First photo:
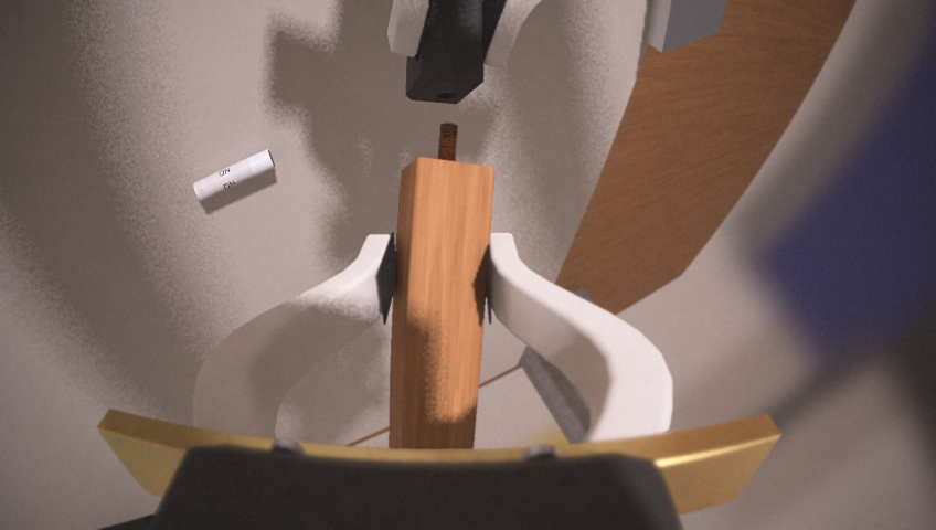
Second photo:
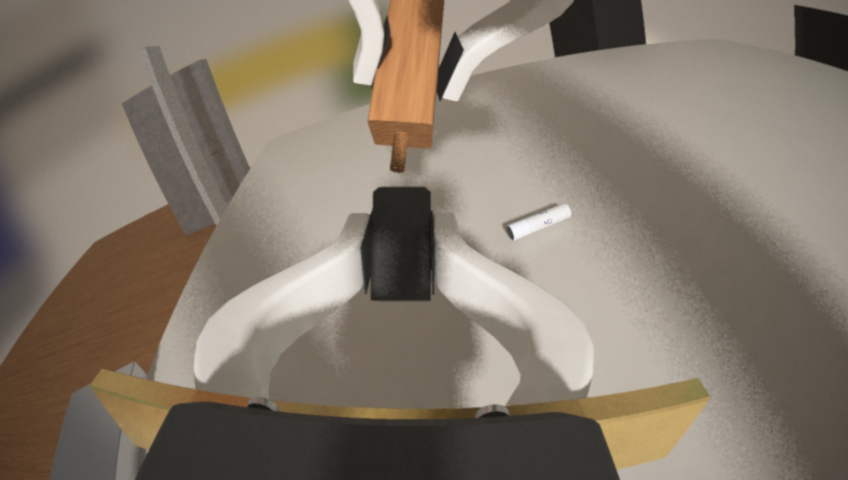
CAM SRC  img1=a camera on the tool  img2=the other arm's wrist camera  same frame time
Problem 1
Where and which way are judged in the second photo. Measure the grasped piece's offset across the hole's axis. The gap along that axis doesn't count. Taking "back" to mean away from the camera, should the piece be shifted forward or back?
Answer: back
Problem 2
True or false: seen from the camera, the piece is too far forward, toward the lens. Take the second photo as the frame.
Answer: True
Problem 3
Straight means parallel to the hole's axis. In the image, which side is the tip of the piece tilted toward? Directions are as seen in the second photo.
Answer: Left
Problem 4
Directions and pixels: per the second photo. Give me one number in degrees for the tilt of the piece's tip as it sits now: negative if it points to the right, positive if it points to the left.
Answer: +5.1°
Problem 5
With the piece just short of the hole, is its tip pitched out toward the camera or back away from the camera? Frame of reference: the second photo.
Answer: Back away from the camera
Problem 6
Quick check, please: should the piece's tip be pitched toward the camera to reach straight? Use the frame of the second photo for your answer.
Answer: Yes
